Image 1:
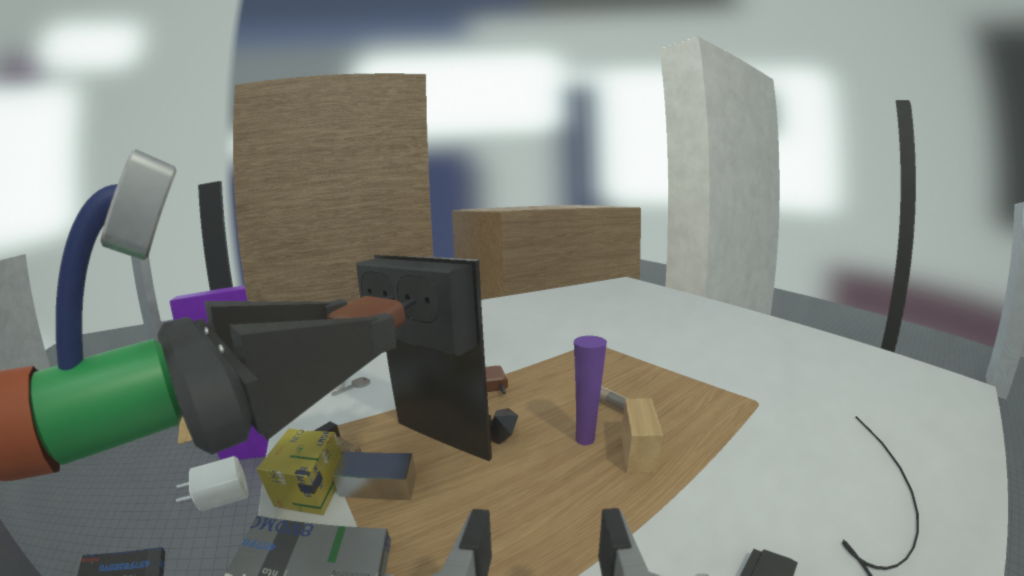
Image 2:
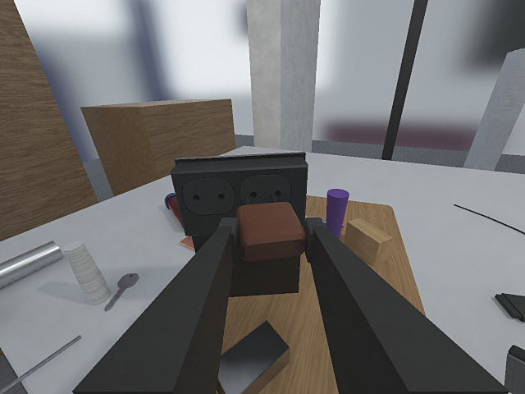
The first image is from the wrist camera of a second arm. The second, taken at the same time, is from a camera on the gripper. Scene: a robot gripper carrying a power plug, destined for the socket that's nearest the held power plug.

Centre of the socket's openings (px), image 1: (416, 299)
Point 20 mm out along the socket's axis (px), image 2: (267, 206)
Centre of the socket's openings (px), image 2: (265, 194)
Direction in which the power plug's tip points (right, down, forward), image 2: [-0.17, -0.51, 0.84]
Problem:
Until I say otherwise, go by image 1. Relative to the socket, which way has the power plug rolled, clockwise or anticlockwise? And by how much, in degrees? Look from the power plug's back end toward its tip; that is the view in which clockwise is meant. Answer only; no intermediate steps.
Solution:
Clockwise, 2.2°
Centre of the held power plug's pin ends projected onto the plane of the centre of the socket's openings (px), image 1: (411, 296)
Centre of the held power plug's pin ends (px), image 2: (259, 197)
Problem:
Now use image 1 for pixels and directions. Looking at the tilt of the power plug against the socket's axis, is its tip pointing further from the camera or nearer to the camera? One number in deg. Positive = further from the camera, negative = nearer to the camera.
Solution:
5.1
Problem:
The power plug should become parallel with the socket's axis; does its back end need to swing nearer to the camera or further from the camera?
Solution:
Further
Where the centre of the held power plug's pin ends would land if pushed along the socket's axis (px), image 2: (259, 192)
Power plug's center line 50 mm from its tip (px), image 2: (274, 245)
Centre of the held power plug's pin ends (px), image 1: (403, 298)
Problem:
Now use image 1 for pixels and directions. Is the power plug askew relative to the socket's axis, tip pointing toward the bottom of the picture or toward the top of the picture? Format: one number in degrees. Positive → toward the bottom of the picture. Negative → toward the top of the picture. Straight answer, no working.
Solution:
-7.3
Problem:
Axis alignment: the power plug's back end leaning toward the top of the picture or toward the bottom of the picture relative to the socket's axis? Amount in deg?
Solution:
Down, 7.3°
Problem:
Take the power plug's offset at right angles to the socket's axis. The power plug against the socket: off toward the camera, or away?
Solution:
away
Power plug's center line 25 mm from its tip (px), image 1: (378, 312)
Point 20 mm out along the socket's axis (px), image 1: (395, 306)
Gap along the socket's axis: 7.8 mm
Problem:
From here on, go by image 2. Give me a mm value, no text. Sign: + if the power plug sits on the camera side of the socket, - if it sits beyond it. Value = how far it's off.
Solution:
1.8
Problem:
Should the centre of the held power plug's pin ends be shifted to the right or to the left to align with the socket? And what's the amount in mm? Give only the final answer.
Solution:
Right, 5.2 mm
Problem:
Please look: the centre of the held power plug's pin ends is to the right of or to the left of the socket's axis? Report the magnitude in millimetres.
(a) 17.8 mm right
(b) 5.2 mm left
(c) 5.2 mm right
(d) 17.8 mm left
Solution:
b
